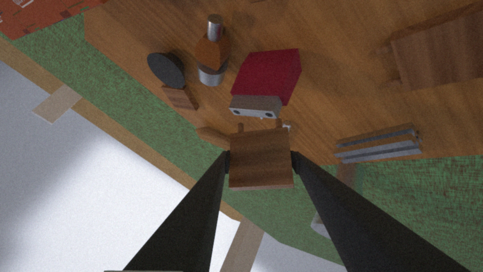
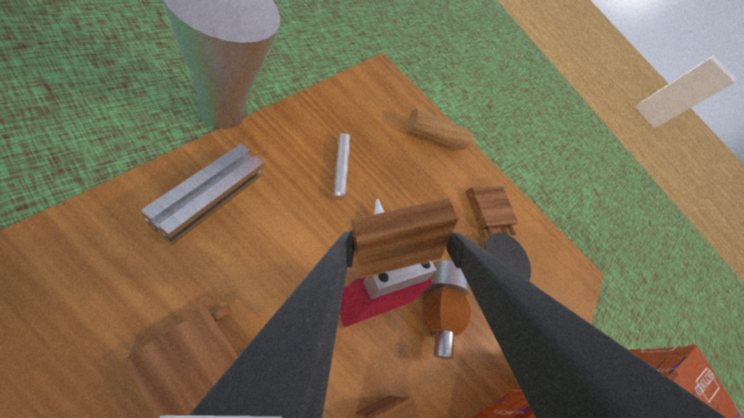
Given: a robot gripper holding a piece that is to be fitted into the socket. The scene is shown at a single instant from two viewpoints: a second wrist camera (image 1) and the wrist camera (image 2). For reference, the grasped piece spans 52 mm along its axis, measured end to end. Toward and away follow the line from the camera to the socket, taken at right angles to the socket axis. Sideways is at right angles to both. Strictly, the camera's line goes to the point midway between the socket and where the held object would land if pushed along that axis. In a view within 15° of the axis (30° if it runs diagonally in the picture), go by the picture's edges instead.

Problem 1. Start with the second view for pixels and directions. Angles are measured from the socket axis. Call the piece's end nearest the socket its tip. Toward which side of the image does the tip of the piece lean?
Right

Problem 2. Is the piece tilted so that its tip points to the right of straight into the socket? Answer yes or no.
yes

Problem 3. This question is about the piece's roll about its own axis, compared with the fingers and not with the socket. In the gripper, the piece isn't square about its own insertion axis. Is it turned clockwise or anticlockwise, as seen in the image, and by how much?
anticlockwise, 15°

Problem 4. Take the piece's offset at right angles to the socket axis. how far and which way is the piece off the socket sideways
4.7 mm left

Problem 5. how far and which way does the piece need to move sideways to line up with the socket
4.7 mm right

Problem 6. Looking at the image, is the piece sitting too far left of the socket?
Yes

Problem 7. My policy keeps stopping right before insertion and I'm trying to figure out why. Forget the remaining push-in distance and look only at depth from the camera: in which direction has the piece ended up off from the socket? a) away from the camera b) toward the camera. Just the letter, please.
b

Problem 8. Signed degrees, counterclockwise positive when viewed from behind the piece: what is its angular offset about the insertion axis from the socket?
-10

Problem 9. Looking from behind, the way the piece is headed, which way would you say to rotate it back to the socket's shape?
Counterclockwise.

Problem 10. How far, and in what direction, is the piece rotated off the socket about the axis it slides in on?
10 degrees clockwise

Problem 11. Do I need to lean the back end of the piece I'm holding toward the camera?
No.

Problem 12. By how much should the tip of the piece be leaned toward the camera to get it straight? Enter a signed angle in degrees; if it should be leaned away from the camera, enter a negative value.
17°

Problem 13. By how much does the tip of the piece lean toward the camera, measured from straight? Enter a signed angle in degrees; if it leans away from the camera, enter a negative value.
-17°
